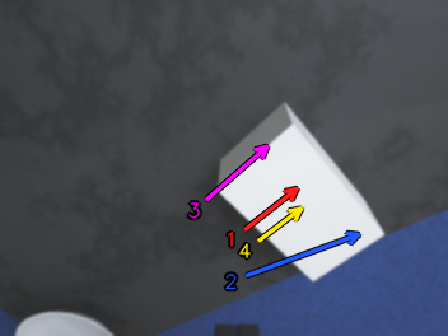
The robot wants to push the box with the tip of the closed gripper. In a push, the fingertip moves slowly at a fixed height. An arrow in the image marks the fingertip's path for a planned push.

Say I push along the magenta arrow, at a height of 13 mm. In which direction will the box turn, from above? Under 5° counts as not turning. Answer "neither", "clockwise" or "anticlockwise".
clockwise
